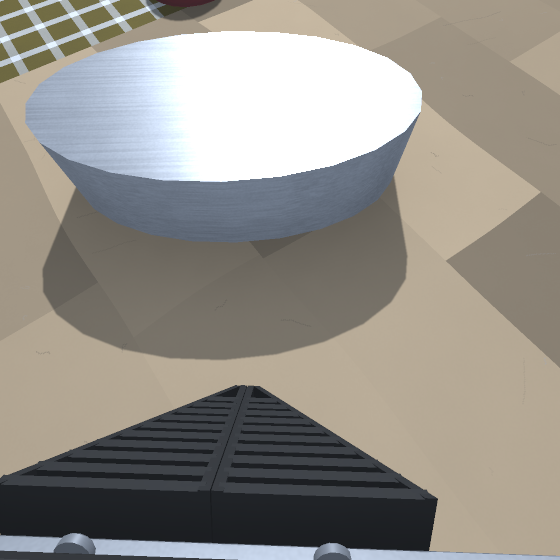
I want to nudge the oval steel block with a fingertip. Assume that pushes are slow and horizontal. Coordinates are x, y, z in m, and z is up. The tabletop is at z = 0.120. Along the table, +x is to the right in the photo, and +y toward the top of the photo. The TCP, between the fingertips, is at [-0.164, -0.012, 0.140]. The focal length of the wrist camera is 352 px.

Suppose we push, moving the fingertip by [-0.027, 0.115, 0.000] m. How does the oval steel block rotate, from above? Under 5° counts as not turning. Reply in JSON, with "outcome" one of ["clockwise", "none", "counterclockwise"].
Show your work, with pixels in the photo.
The push goes from [247, 402] to [192, 110].
In the photo, it goes mostly up.
The center of mass is at [231, 138].
The push's line passes left of the center of mass.
Pushing up, left of the center of mass, turns it clockwise.
Answer: {"outcome": "clockwise"}
